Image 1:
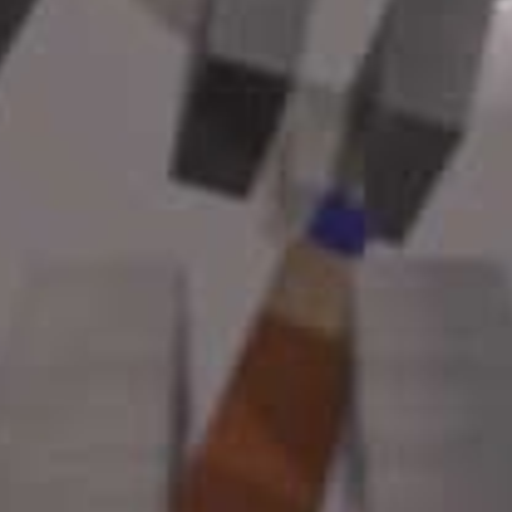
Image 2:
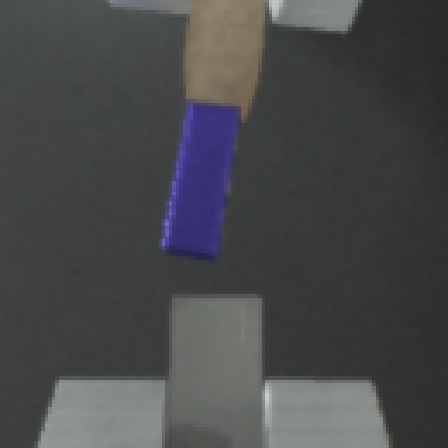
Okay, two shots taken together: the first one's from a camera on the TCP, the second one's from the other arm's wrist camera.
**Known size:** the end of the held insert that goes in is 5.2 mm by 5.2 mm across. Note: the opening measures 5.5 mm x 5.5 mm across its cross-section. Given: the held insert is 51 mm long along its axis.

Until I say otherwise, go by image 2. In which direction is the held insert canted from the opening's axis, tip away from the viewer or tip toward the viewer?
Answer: away

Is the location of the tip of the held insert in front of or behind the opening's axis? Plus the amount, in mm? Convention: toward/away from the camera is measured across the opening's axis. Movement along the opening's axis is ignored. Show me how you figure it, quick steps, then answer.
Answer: Image 2: tip at (190, 254), opening at (216, 303)
Image 1: tip at (340, 229), opening at (308, 213)
Let g be the gap along the axis, d the offset away from image 2's camera, and s the offset to the right in image 2
s ≈ -2.6 mm
In image 2 it looks 4.7 mm out along the axis: 0.98 g - 0.18 d = 4.7
In image 1 it looks 1.3 mm out along the axis: 0.43 g + 0.87 d - 0.22 s = 1.3
Solving: g = 4.5 mm, d = -1.4 mm
=> in front, 1.4 mm

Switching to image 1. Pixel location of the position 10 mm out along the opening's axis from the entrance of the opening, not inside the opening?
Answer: (306, 264)

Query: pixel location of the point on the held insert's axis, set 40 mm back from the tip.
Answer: (269, 442)

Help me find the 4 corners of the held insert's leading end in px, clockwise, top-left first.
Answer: (322, 192), (376, 213), (357, 265), (303, 244)

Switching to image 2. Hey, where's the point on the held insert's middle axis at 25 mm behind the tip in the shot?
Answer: (229, 22)

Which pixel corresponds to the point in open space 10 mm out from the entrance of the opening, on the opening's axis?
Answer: (217, 205)

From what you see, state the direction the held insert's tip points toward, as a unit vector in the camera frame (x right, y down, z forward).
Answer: [-0.15, 0.95, -0.27]

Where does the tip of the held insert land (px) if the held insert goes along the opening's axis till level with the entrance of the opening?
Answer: (189, 300)

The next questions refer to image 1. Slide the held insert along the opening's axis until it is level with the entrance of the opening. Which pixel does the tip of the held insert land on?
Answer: (339, 207)
